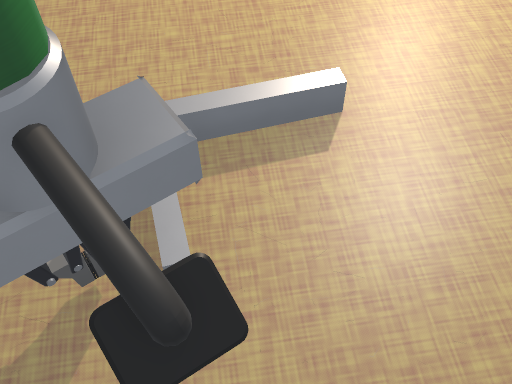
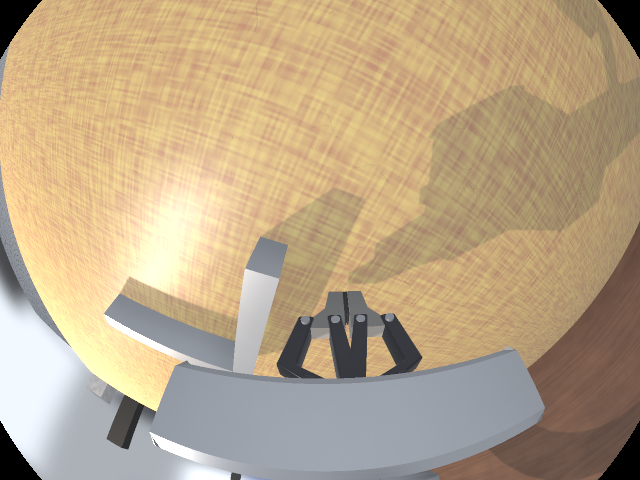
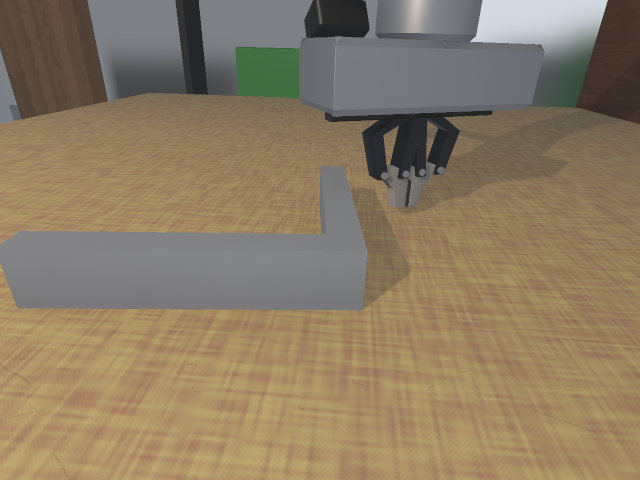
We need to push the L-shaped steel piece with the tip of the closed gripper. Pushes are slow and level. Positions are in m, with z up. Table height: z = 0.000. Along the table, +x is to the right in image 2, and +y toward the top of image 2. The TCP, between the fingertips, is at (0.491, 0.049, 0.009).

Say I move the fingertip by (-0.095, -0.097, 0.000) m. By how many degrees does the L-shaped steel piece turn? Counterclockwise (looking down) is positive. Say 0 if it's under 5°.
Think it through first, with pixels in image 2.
The push goes from (344, 296) to (234, 364).
In image 2, it goes mostly left.
The center of mass is at (202, 333). Projected to the push's height, it's at (204, 328).
The push's line passes below the center of mass.
Pushing left, below the center of mass, turns it clockwise.
Answer: -10
